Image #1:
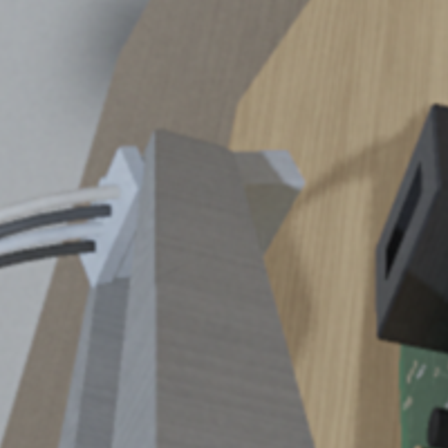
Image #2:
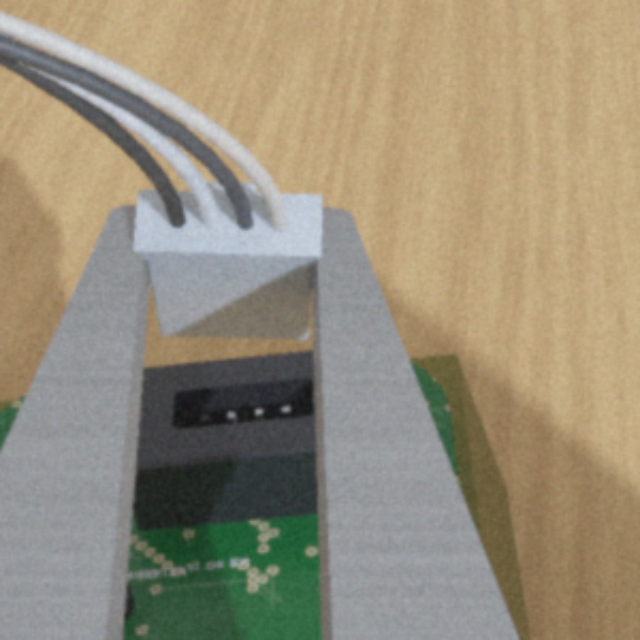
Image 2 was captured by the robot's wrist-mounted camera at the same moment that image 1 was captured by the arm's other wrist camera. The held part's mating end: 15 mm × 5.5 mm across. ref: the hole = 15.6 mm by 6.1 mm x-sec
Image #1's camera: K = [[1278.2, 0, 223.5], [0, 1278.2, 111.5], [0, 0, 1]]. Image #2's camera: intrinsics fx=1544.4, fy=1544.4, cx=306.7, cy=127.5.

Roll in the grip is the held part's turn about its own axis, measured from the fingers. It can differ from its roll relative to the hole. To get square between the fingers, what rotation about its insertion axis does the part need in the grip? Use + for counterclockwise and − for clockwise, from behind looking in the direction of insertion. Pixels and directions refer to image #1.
1.9°
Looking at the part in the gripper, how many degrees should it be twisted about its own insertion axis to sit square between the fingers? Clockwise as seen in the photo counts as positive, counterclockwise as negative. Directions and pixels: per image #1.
-1.9°
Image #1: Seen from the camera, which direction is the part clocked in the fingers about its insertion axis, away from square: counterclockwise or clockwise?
clockwise
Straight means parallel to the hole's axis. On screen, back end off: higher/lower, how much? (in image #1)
Lower, 13.0°
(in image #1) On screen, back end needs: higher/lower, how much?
Higher, 13.0°
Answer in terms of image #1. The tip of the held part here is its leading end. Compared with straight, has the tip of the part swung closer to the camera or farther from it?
farther
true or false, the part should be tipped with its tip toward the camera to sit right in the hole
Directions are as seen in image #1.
true
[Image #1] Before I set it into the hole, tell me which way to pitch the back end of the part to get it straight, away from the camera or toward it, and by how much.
Away from the camera by 27.0°
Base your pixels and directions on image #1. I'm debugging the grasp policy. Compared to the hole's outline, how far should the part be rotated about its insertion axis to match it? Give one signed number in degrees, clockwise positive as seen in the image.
-3.8°
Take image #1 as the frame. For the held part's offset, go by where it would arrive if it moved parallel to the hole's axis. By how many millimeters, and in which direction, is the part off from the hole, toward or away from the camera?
5 mm toward the camera
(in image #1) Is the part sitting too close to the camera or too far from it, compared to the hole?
Too close
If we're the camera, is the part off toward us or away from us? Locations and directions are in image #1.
toward us
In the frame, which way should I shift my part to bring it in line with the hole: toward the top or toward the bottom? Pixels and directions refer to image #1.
top
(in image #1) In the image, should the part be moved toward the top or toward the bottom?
Top
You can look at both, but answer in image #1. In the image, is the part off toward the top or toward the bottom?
Bottom
